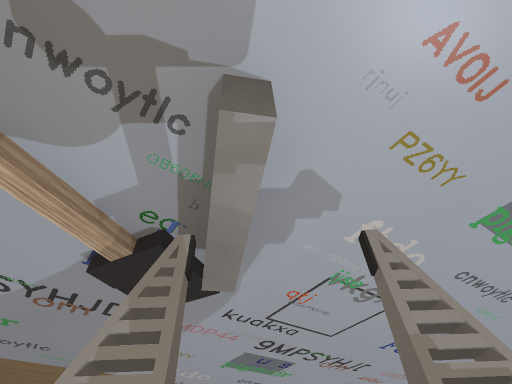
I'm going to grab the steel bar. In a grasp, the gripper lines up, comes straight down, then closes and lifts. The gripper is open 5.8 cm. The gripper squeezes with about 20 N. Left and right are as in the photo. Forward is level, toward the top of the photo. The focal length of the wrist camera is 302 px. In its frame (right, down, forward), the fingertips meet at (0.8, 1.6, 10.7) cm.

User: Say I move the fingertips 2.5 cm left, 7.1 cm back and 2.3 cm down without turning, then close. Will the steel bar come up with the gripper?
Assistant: No.

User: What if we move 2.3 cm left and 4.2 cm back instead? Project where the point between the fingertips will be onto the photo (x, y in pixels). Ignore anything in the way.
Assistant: (221, 296)

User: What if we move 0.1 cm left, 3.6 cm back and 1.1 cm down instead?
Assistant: (269, 266)
